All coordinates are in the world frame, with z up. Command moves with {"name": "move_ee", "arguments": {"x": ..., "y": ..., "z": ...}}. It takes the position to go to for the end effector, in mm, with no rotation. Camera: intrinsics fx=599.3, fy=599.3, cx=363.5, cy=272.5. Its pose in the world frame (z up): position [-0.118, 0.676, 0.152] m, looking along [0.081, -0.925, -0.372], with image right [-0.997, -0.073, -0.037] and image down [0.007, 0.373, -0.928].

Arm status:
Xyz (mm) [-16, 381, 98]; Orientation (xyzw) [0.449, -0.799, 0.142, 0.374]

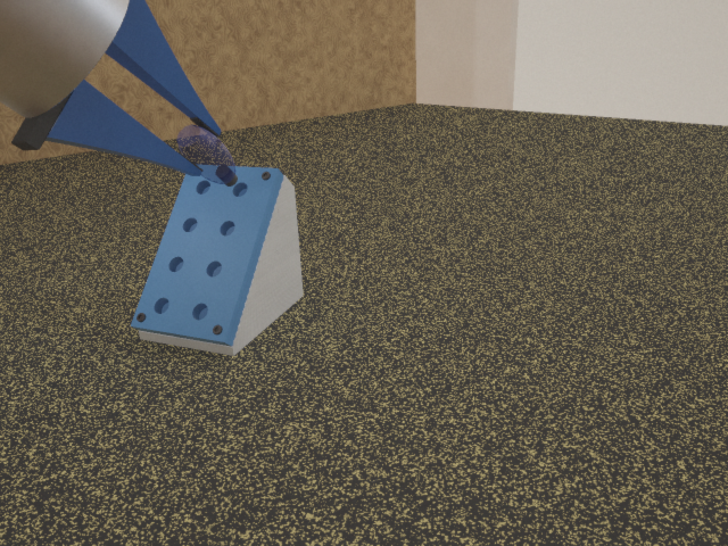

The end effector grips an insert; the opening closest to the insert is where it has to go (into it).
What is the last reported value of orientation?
[0.449, -0.799, 0.142, 0.374]
